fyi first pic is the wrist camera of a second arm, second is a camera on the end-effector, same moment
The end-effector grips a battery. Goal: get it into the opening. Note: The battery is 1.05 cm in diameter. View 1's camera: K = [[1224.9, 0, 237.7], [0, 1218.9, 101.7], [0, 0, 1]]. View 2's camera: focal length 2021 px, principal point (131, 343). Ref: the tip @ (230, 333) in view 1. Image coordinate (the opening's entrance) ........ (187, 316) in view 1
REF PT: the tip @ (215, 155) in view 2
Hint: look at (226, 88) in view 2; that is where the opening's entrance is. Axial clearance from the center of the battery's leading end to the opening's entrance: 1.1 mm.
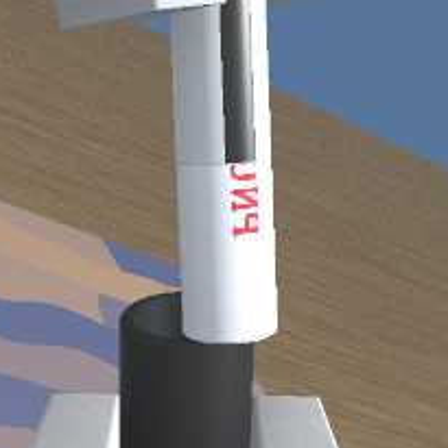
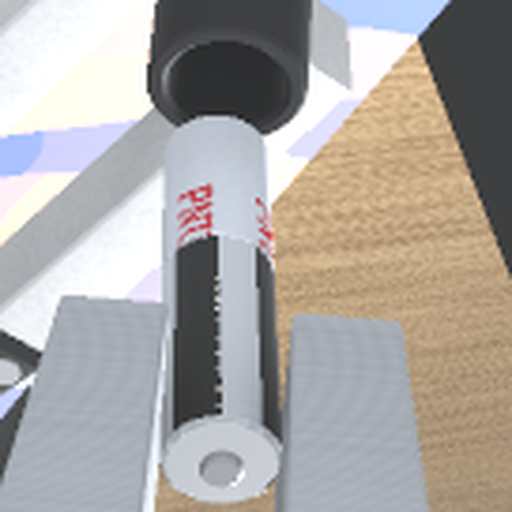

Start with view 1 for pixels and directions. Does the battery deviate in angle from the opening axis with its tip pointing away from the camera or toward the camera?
Toward

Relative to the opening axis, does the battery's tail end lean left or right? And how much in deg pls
Left, 4 degrees

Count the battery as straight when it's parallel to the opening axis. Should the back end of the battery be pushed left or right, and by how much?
Right, 4°

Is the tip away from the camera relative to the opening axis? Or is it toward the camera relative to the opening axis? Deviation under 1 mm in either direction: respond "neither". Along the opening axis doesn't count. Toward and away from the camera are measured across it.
Toward

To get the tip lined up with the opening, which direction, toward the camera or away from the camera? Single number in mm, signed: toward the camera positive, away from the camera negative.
-7

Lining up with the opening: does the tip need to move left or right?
Left

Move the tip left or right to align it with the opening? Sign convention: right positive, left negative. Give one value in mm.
-5

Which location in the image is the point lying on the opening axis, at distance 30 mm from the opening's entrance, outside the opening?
(192, 65)

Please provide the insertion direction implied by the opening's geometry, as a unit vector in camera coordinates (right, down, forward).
[-0.03, 0.97, 0.23]

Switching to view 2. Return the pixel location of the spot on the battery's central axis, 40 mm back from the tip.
(221, 430)

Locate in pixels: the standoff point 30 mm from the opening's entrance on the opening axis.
(205, 326)

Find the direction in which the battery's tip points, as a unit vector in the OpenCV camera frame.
[0.02, -0.66, 0.75]

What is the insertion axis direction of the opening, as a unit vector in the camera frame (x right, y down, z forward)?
[0.09, -0.78, 0.61]

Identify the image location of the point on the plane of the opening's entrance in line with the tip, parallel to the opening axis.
(216, 147)

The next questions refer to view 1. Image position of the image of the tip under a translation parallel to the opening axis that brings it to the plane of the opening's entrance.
(230, 342)
